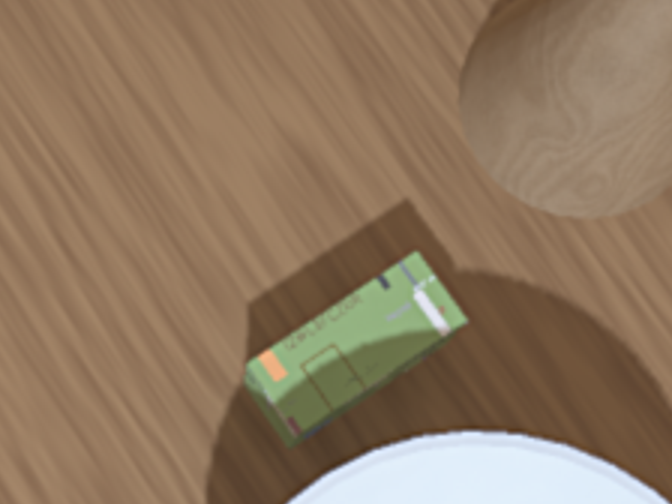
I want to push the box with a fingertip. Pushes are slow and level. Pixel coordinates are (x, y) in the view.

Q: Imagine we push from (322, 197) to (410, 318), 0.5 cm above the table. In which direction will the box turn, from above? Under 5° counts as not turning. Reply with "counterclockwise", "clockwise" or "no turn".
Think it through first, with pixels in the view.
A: In the view, it goes mostly down.
The center of mass is at (351, 353). Projected to the push's height, it's at (347, 360).
The push's line passes right of the center of mass.
Pushing down, right of the center of mass, turns it clockwise.
Answer: clockwise
